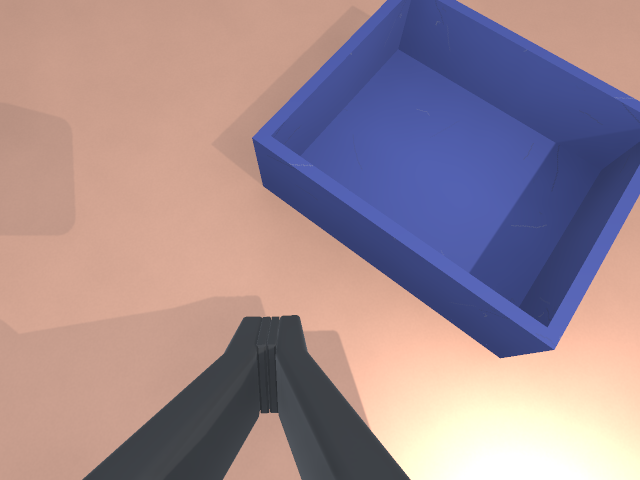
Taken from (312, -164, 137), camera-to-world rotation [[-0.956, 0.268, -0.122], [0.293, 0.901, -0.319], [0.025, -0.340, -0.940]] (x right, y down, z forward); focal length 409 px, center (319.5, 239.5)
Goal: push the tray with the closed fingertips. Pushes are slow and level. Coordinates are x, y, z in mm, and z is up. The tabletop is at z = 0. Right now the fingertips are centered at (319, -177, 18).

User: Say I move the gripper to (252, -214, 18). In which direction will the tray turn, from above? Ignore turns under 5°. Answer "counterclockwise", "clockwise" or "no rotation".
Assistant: no rotation
